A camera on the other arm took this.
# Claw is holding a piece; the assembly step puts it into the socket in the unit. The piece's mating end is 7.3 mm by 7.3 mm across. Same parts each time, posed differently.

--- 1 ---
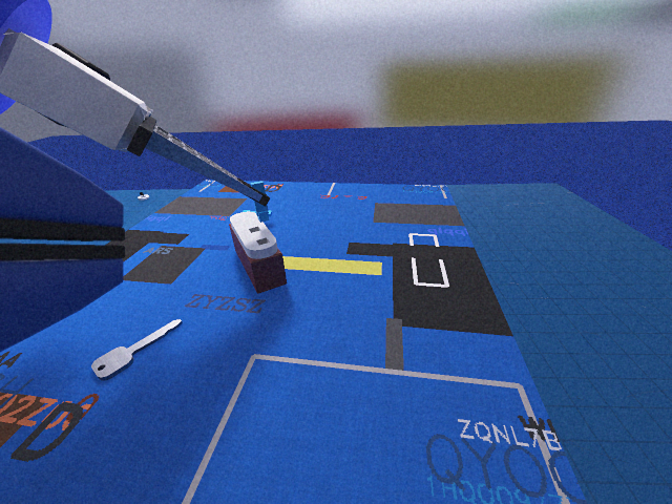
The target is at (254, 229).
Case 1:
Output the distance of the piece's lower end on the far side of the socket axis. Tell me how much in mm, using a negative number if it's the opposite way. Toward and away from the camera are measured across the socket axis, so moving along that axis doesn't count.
2.0
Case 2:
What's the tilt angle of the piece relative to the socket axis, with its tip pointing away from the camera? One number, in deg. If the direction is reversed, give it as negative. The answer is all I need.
0.0
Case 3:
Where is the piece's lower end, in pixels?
(263, 219)

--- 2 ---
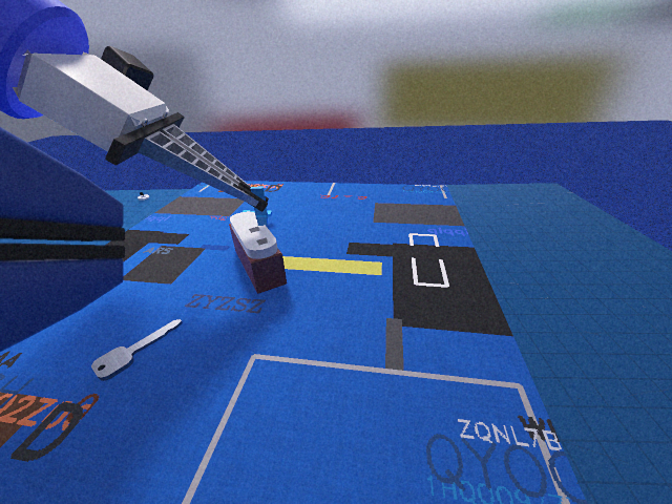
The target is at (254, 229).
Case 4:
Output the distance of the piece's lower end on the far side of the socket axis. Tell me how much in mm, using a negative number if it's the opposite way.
3.0
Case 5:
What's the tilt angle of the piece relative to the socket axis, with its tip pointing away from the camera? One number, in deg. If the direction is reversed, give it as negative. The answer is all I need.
2.6
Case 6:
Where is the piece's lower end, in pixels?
(263, 223)

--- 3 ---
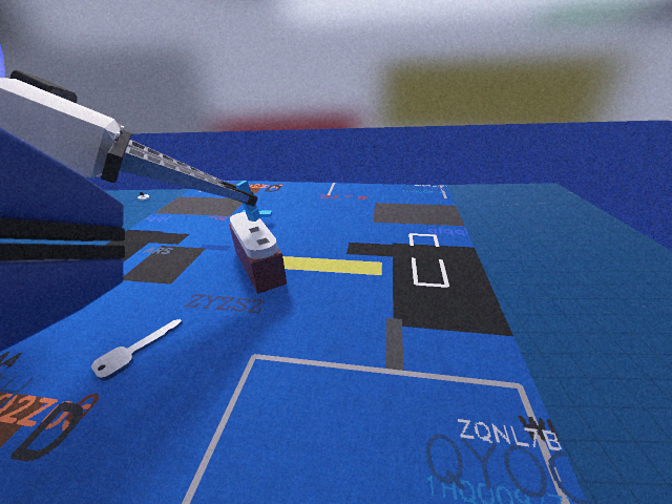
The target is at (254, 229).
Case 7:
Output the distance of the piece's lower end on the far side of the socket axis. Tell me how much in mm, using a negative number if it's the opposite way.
2.9
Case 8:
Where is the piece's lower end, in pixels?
(255, 219)

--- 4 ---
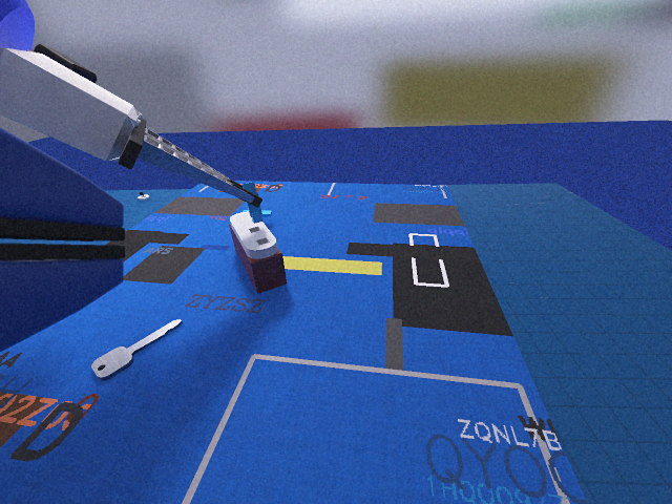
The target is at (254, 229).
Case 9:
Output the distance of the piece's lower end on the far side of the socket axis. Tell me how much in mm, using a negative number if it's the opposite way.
0.9
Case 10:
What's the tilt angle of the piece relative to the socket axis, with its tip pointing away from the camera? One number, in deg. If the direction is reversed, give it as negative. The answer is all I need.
-17.1
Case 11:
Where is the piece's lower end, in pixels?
(258, 222)

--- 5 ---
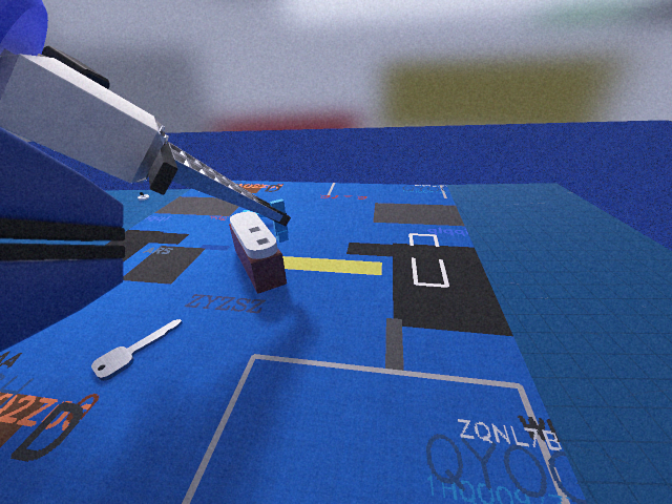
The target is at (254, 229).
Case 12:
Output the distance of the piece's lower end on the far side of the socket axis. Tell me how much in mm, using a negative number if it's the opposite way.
-23.7
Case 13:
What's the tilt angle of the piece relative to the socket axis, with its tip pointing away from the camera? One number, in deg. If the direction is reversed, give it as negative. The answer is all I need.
0.0
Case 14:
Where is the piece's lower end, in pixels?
(282, 239)

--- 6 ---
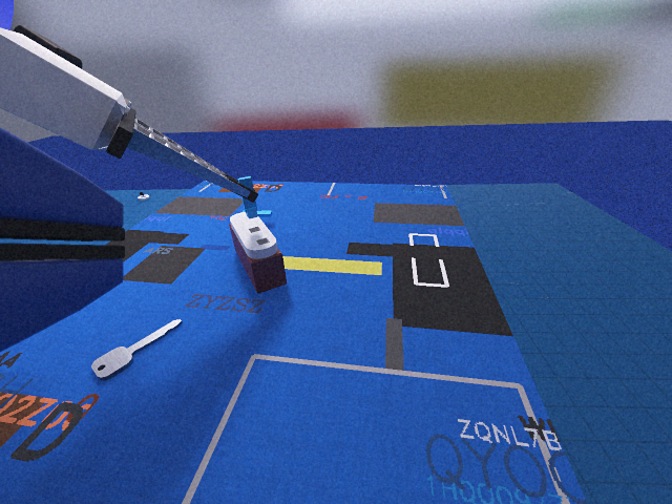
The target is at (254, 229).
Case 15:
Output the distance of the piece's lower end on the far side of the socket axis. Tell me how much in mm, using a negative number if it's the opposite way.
0.0
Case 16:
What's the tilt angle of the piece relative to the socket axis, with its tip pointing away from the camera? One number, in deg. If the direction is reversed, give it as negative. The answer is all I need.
0.0
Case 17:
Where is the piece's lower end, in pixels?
(252, 216)
